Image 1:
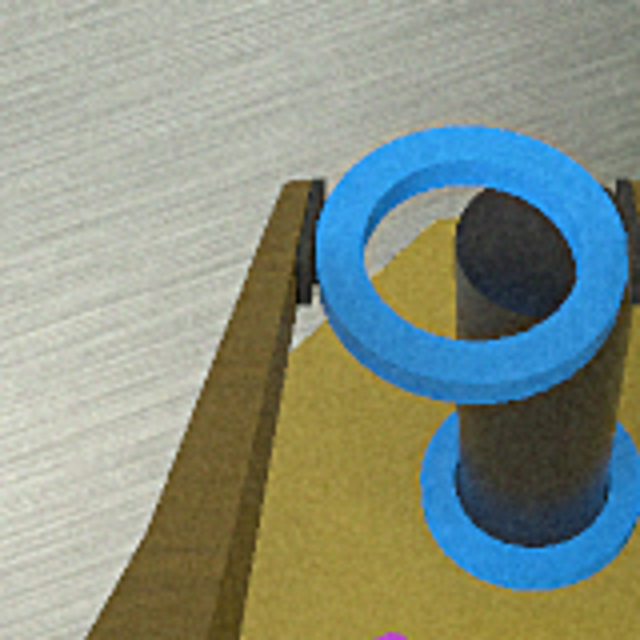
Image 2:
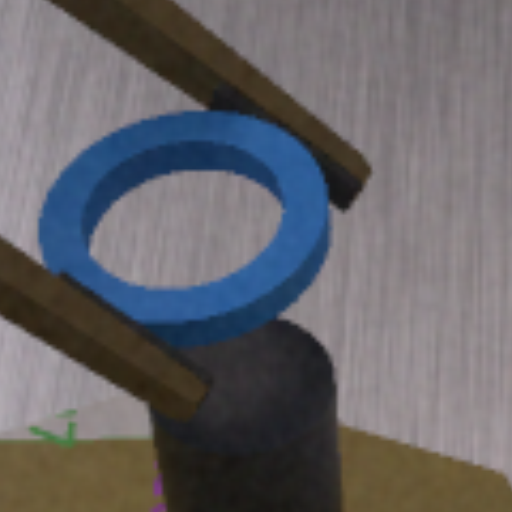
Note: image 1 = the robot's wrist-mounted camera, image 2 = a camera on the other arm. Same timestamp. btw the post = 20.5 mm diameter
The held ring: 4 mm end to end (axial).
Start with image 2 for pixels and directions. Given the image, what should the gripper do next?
Tilt the held ring's rear end 4.5° right, pivoting on its leading end. Move the held ring 3 mm right and 13 mm to the near side. Then slide it straight on.
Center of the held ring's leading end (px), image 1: x=469, y=270
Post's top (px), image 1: x=548, y=241
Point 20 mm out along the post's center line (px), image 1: x=556, y=115
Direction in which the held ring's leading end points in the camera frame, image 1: [-0.06, 0.64, 0.77]
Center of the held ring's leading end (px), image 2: x=189, y=241
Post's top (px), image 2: x=240, y=381
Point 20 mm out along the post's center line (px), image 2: x=223, y=241
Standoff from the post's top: 8 mm
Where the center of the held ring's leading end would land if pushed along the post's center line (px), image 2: x=197, y=298
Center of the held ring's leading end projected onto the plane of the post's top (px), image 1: x=470, y=319
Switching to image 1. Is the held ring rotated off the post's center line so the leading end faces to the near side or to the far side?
Far side
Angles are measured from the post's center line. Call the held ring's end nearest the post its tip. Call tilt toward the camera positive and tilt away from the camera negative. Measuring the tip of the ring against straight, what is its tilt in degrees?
-3.0°
